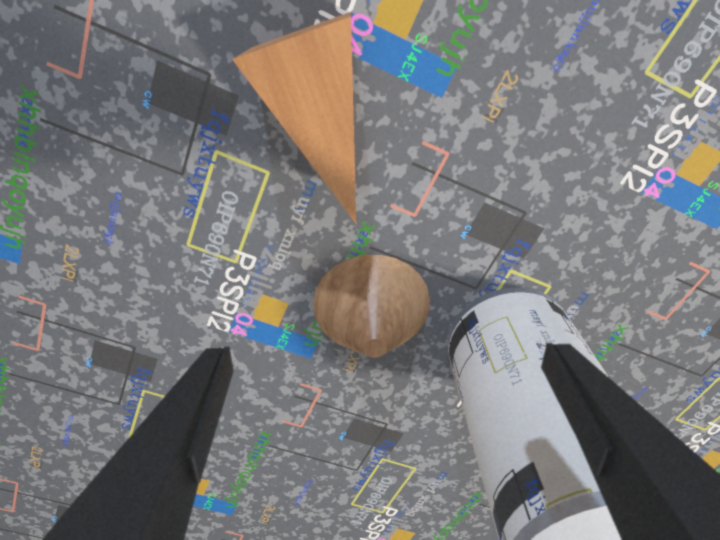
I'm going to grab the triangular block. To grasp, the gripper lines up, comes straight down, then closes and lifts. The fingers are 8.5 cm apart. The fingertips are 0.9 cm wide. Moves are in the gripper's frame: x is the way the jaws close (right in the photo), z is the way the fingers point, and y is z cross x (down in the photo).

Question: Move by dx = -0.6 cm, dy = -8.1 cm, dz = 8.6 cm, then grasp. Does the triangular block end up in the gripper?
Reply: No.

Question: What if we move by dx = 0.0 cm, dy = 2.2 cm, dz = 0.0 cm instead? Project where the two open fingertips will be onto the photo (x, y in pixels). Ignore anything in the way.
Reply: (241, 416) and (529, 412)
